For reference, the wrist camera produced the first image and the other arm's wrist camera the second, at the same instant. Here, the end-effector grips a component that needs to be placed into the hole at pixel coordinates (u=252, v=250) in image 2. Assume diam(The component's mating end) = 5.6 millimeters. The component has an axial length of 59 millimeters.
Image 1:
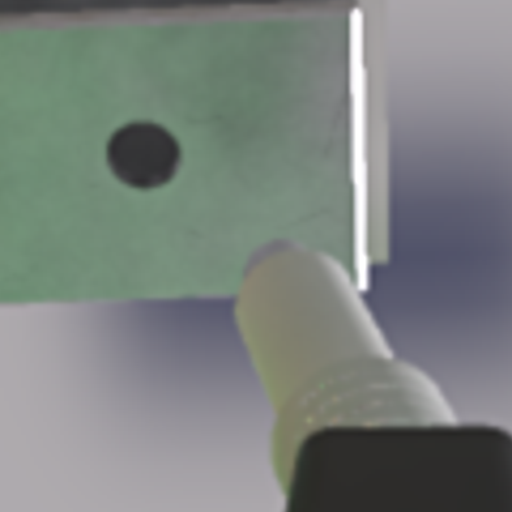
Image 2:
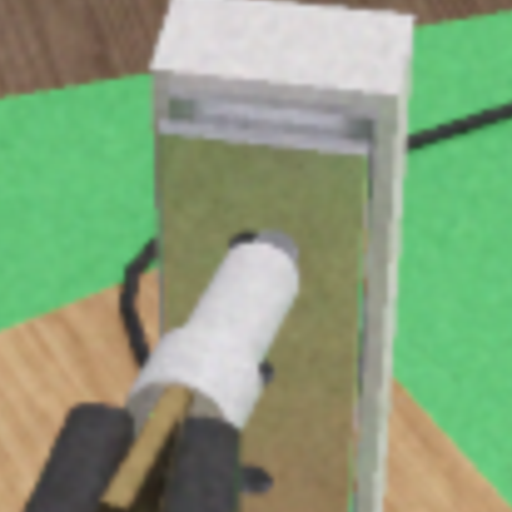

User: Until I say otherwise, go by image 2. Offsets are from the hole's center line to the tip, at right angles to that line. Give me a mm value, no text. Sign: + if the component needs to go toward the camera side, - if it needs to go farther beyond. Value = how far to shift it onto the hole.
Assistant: -11.3
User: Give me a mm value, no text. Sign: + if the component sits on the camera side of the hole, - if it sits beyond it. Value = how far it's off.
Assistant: 11.3
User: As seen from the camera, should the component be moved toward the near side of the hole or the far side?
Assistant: far
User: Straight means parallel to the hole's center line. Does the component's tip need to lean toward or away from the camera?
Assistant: It needs to lean toward the camera.
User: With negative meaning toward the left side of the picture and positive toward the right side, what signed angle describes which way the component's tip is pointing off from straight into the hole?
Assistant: +9°
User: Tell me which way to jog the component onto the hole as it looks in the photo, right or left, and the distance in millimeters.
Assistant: Left, 2.7 millimeters
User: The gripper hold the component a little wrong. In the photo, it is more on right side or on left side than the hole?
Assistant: Right side
